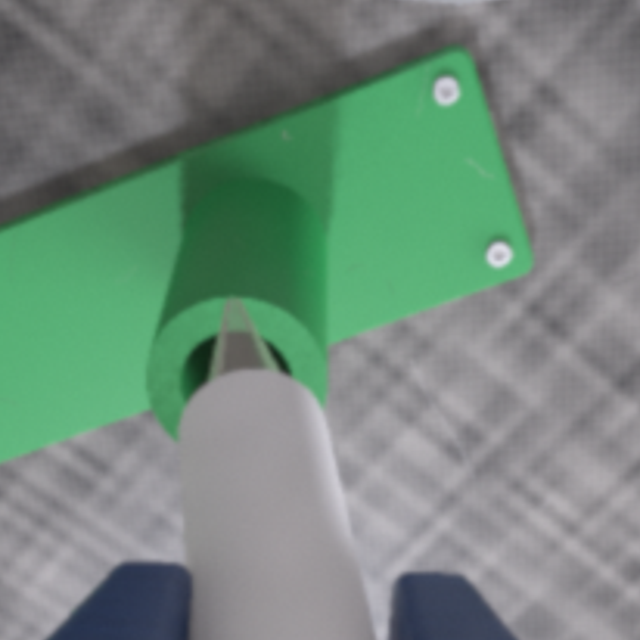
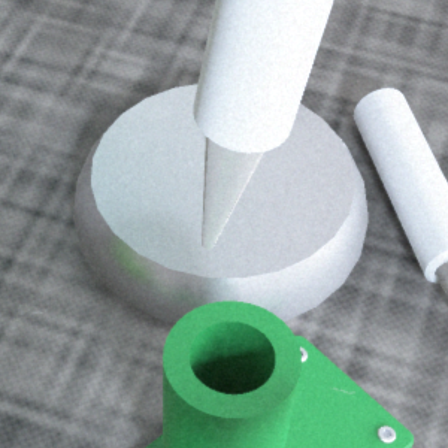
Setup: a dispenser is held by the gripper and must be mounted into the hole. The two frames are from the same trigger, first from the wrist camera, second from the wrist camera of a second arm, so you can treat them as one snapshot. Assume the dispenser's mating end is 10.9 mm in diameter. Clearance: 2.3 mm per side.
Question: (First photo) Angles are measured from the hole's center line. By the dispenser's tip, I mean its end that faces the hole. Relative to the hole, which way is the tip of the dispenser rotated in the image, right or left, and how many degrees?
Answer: Left, 7 degrees
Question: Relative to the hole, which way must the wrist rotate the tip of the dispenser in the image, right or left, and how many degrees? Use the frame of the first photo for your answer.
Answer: Right, 7 degrees
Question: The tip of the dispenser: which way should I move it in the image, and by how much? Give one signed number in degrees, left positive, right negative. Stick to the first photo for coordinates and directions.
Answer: -7°
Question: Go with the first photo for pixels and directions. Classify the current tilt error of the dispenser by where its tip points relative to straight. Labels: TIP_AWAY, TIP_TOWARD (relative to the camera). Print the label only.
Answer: TIP_TOWARD
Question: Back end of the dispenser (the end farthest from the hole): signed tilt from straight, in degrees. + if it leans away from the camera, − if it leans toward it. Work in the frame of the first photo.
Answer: 2°
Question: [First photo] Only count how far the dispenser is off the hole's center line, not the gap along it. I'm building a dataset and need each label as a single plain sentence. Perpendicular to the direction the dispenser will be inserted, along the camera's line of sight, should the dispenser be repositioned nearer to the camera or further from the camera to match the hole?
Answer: It should be repositioned further from the camera.
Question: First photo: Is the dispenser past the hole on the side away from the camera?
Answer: No
